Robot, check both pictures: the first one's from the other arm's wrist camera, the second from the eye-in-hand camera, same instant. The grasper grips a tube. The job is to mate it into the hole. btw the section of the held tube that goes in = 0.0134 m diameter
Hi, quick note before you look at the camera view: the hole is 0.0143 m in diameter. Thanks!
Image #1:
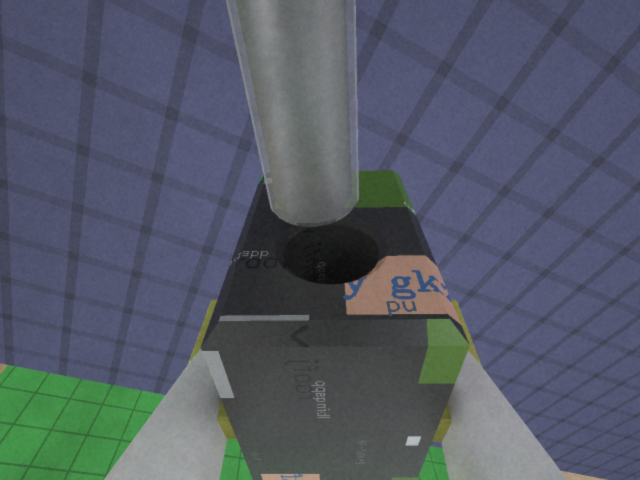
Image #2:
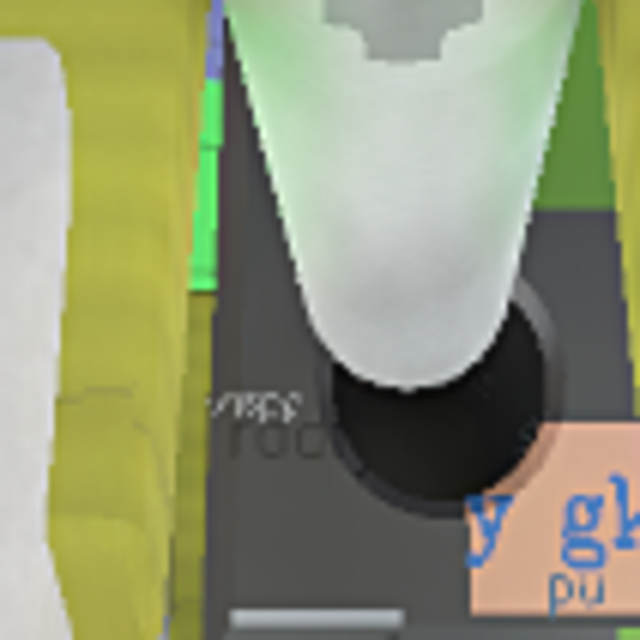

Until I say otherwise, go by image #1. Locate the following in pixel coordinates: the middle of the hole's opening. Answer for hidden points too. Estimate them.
(331,245)

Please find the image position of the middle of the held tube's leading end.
(314,202)

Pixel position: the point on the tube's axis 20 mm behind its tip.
(297,55)

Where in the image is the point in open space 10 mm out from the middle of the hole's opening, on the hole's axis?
(330,183)

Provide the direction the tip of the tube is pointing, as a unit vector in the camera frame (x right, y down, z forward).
[0.09, 0.77, 0.63]

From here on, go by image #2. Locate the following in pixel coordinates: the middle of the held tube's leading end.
(406,276)

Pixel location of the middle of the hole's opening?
(440,376)

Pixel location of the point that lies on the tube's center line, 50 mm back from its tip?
(403,77)

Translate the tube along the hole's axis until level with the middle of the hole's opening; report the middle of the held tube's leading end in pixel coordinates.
(402,290)

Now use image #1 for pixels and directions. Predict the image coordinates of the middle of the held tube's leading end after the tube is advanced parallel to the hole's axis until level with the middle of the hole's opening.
(315,225)

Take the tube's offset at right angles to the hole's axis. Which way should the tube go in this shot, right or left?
It should go right.

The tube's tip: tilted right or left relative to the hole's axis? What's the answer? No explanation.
right

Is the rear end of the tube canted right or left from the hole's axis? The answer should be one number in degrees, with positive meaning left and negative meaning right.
3

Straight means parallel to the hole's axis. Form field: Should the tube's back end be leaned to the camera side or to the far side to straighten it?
The back end should be leaned 2° to the far side.

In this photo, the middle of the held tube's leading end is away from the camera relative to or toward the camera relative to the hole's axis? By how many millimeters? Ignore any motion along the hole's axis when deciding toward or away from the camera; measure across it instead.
away, 5.2 mm

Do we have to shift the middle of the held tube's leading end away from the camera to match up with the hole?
no
